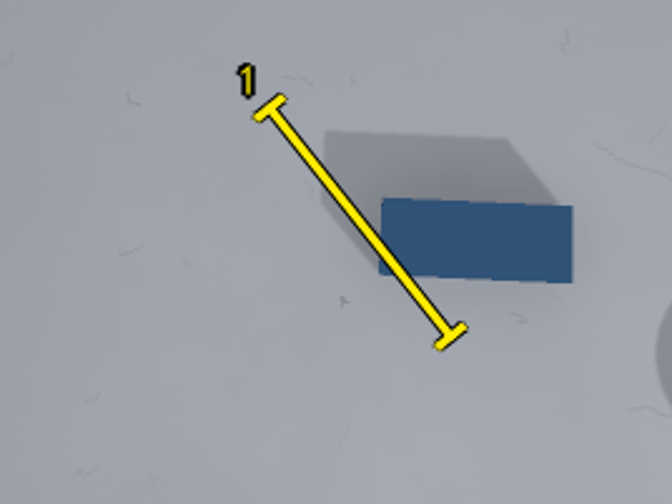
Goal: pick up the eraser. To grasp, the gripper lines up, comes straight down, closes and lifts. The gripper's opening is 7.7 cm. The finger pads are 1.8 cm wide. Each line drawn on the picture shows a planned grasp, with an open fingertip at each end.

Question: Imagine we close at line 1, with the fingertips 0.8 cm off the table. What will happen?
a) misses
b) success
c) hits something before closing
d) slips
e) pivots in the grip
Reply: d
